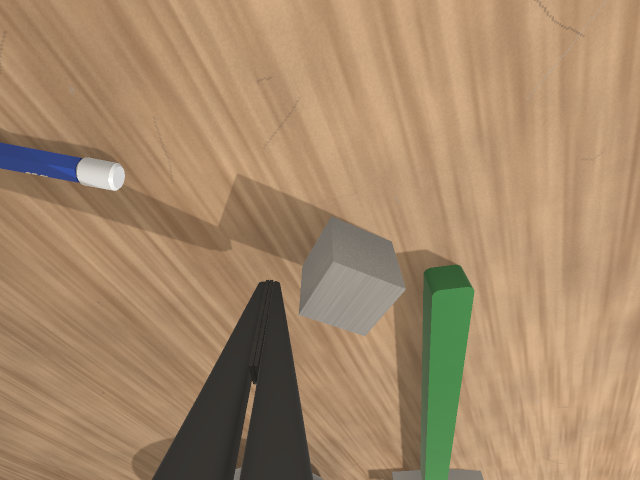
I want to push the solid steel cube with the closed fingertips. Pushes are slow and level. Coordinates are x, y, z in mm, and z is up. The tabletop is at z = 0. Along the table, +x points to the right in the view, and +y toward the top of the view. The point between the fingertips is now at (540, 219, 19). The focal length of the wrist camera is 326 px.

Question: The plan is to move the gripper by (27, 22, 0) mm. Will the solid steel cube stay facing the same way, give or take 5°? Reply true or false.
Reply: false

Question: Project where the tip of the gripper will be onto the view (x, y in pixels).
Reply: (335, 248)
